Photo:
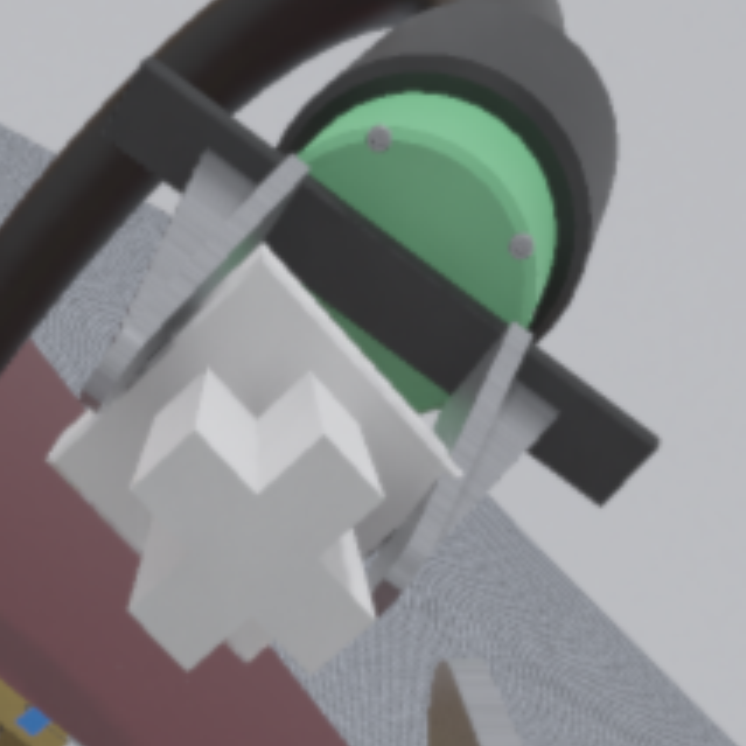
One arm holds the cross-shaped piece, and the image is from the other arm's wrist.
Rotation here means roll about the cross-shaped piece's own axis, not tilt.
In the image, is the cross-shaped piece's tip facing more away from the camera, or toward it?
Toward
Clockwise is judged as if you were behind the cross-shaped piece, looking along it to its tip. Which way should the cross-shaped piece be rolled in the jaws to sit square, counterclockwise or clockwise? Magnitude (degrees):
Clockwise, 12°
